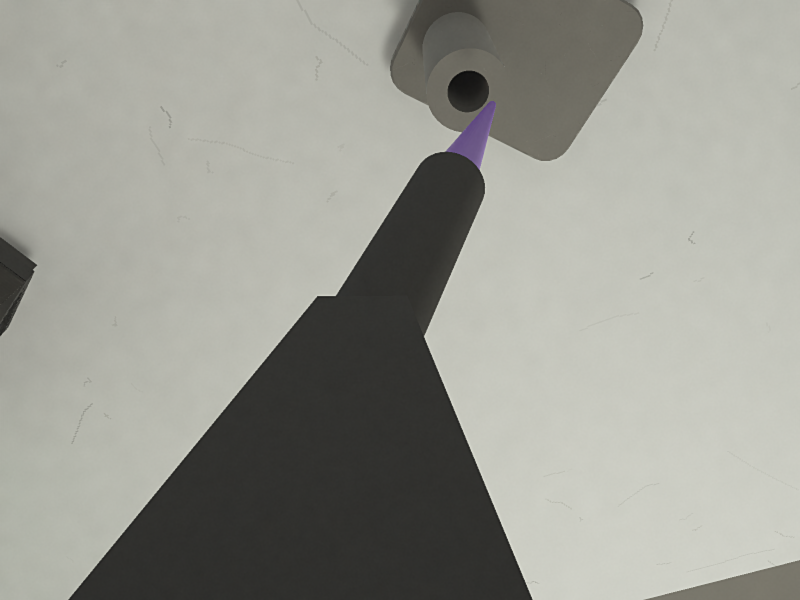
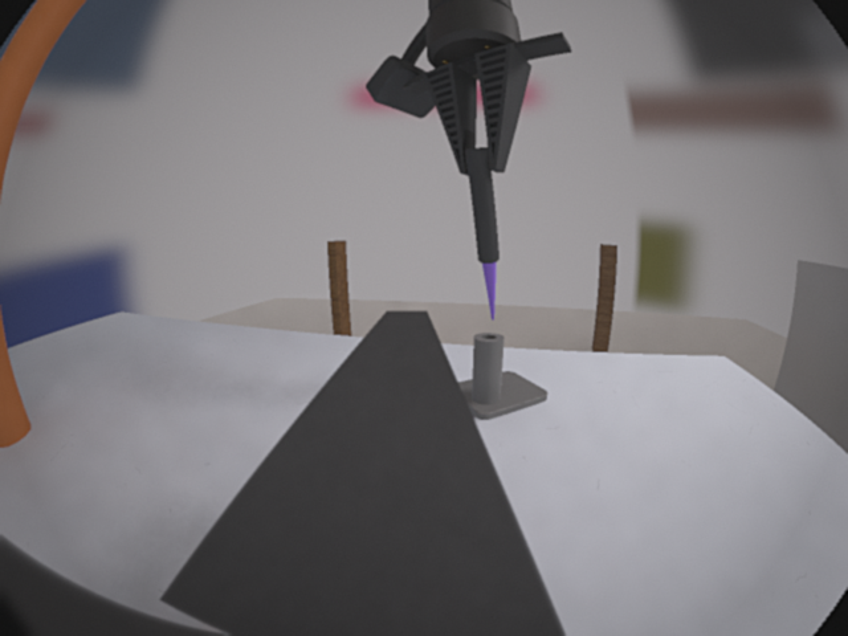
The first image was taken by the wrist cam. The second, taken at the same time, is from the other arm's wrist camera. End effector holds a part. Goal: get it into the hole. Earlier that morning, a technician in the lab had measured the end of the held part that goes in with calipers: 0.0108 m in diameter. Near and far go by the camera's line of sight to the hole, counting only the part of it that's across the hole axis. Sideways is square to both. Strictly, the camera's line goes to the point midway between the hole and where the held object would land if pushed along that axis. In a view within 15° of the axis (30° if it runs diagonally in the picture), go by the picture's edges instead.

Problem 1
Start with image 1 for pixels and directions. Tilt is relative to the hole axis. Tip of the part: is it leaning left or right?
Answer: Right.

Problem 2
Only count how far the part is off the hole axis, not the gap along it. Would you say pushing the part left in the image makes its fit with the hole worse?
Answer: No
